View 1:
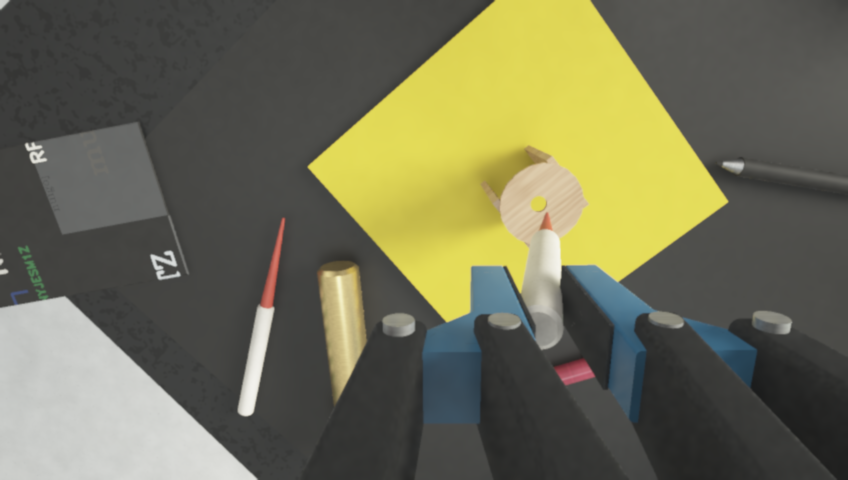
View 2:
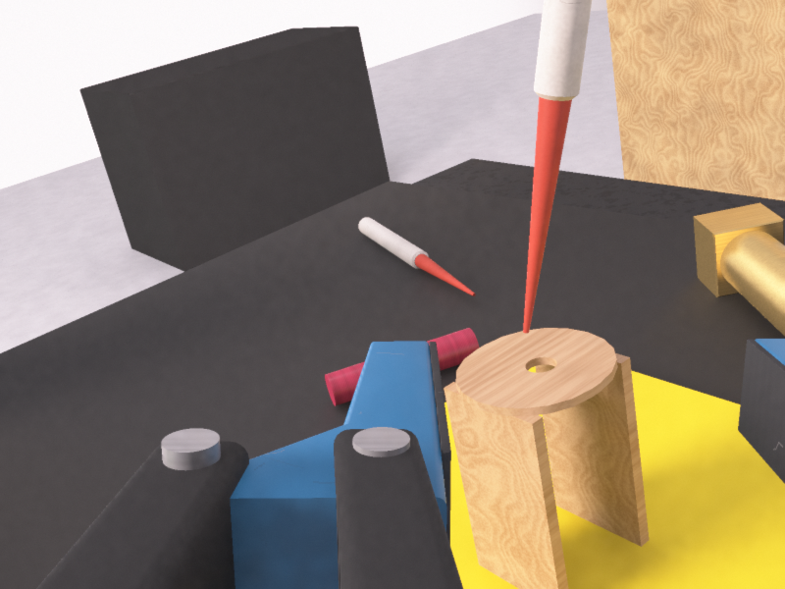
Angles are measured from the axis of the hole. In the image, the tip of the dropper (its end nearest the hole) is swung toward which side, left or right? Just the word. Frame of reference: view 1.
right

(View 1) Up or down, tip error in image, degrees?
Down 2.4°

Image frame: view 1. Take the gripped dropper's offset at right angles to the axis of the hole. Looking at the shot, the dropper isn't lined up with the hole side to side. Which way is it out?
Right

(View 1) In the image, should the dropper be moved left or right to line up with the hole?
Left

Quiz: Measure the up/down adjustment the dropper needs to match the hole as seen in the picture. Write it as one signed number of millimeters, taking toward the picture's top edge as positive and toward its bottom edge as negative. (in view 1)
+2.4 mm

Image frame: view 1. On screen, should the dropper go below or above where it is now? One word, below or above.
above
